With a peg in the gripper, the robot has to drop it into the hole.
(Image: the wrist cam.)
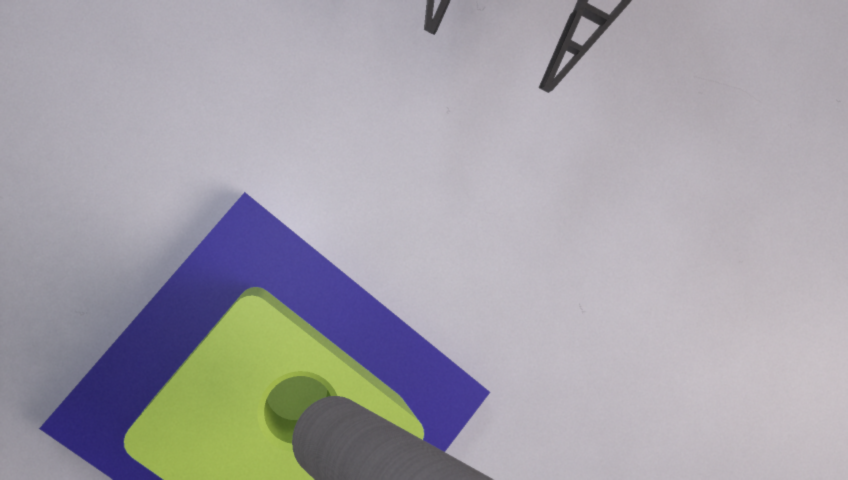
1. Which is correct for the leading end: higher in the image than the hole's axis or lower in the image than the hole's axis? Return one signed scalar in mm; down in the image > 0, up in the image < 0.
-2
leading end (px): (330, 436)
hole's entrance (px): (299, 411)
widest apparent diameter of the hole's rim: 71 px
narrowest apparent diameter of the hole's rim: 67 px
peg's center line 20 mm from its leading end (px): (360, 457)
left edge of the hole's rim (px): (263, 413)
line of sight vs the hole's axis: 15°
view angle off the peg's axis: 27°
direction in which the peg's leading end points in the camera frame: [-0.50, -0.01, 0.87]
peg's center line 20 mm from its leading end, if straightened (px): (337, 460)
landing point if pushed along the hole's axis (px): (322, 403)
